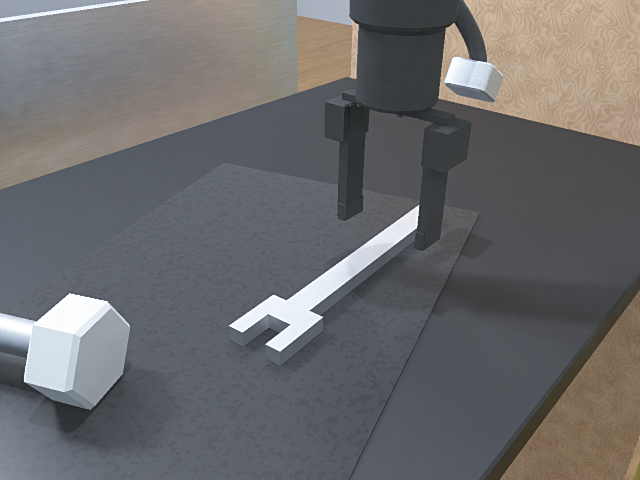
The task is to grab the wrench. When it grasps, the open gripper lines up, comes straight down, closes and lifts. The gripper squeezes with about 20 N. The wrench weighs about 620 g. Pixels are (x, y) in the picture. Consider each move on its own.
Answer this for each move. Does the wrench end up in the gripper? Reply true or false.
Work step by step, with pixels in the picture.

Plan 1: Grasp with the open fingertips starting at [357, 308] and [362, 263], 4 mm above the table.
Way in: a finger hits the wrench at [377, 255].
Answer: false

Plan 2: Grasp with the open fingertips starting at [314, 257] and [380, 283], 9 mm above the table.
Way in: clear.
The fingers overlap it by 3 mm from their tips.
Width at the pads: 20 mm
Once gripped, the pads press on it head-on.
Weight: about 620 g
Center of mass: [348, 274], 0 mm horizontally from the middle of where it's gripped
The pads can hold that.
Answer: true

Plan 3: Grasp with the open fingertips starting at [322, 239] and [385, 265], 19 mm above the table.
Way in: clear.
Between the pads: nothing. They close 6 mm short of it.
Answer: false

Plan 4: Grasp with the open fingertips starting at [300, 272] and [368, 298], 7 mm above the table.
Way in: clear.
The fingers overlap it by 6 mm from their tips.
Width at the pads: 21 mm
Once gripped, the pads press on it head-on.
Weight: about 620 g
Center of mass: [348, 274], 21 mm horizontally from the middle of where it's gripped
The pads can hold that.
Answer: true

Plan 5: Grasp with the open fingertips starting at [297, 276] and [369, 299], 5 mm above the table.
Way in: clear.
The fingers overlap it by 7 mm from their tips.
Width at the pads: 23 mm
Once gripped, the pads press on it head-on.
Weight: about 620 g
Center of mass: [348, 274], 23 mm horizontally from the middle of where it's gripped
The pads can hold that.
Answer: true

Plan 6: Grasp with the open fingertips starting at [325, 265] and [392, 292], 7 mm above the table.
Way in: clear.
The fingers overlap it by 5 mm from their tips.
Width at the pads: 21 mm
Once gripped, the pads press on it head-on.
Weight: about 620 g
Center of mass: [348, 274], 1 mm horizontally from the middle of where it's gripped
The pads can hold that.
Answer: true

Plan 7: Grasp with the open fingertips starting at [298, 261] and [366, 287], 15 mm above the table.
Way in: clear.
Between the pads: nothing. They close 2 mm short of it.
Answer: false

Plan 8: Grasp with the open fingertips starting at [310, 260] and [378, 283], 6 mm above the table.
Way in: clear.
The fingers overlap it by 7 mm from their tips.
Width at the pads: 21 mm
Once gripped, the pads press on it head-on.
Weight: about 620 g
Center of mass: [348, 274], 2 mm horizontally from the middle of where it's gripped
The pads can hold that.
Answer: true
